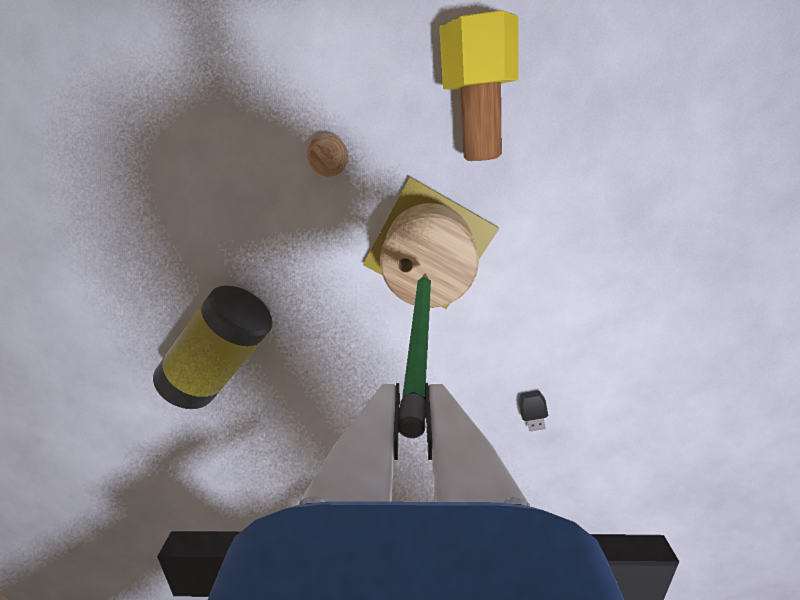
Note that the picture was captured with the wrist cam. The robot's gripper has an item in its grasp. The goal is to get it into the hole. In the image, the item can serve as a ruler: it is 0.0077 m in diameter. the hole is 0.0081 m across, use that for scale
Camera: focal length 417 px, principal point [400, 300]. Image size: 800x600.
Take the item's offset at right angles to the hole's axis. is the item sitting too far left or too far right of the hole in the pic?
too far right
